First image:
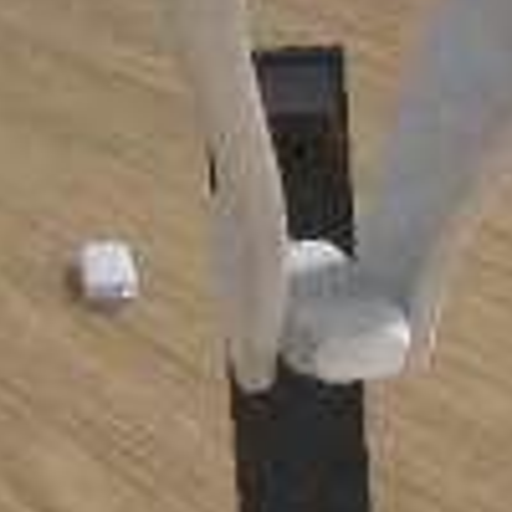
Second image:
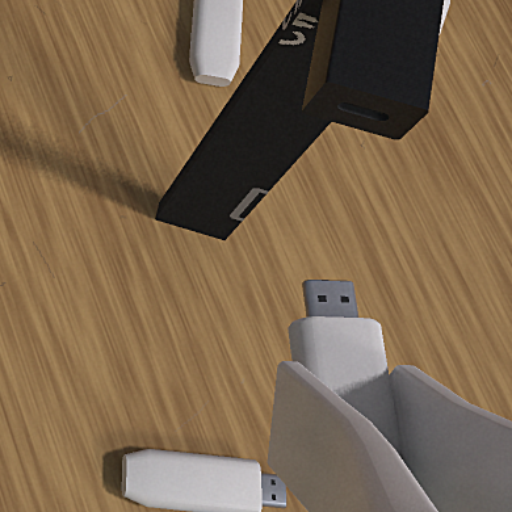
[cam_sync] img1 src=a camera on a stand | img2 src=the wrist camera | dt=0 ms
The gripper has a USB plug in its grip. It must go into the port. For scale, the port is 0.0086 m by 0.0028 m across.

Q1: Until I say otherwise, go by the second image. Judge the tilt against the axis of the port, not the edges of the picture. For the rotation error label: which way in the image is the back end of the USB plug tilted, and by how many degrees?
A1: Right, 16°
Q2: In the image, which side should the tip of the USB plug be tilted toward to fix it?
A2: Right
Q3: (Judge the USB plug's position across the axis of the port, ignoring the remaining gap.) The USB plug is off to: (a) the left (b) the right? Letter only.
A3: a
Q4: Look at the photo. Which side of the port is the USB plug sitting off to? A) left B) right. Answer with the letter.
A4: A
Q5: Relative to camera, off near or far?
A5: Far
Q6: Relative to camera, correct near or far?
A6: Near
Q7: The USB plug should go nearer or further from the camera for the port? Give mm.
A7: Nearer, 3.8 mm.
